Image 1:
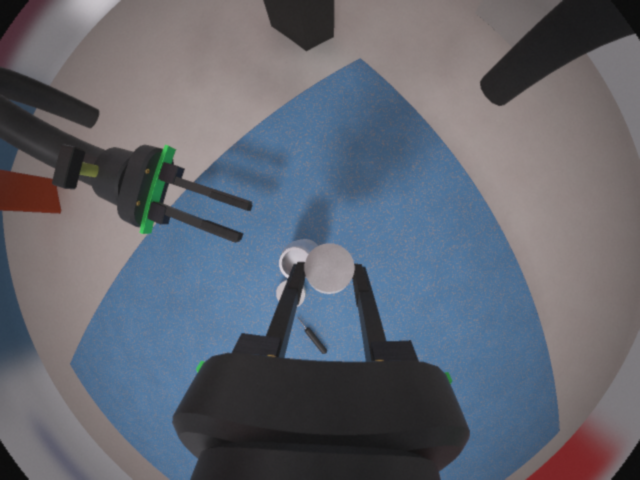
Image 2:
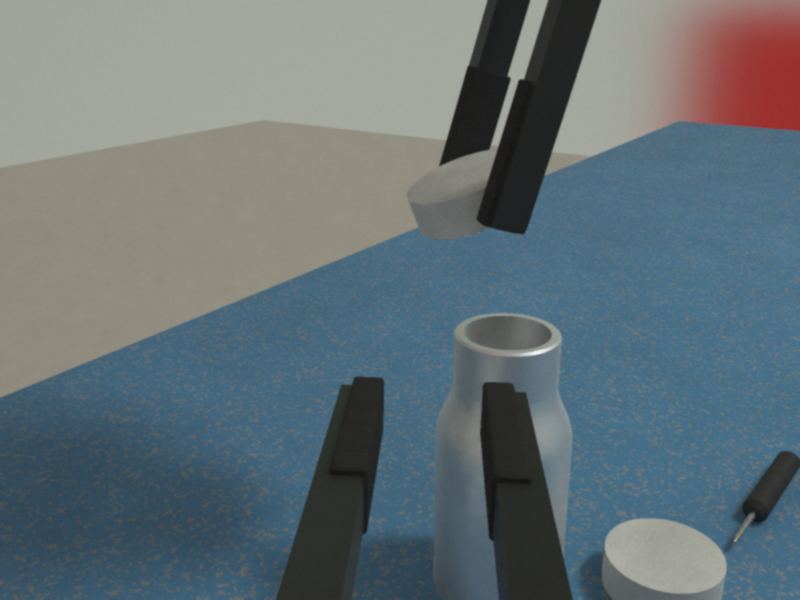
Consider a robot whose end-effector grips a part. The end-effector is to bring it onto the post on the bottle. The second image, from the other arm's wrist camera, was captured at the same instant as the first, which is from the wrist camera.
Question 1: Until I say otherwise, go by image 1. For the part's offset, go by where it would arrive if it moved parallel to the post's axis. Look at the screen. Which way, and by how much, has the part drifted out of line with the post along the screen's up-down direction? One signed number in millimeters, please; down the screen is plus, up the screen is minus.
+1.5 mm
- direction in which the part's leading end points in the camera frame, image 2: [0.35, 0.84, 0.41]
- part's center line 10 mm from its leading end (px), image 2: (465, 181)
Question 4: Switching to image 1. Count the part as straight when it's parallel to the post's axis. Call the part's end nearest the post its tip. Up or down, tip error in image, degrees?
Down 20.9°
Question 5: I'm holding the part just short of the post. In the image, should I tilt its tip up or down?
Up
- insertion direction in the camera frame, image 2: [0.01, 0.93, 0.36]
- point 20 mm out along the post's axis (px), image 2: (510, 266)
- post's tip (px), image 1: (295, 263)
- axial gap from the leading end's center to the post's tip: 28.2 mm
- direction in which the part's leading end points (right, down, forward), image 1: [0.03, 0.33, 0.94]
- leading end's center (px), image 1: (329, 270)
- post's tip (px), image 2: (507, 332)
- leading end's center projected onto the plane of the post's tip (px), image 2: (473, 295)
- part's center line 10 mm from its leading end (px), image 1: (329, 267)
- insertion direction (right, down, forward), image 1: [0.04, -0.03, 1.00]
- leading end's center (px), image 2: (475, 210)
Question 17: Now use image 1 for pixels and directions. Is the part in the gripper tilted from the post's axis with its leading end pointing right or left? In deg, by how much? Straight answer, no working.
0.9° left
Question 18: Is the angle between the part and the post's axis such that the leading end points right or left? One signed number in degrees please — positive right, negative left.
-0.9
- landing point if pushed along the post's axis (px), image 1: (329, 265)
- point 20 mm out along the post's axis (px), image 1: (291, 266)
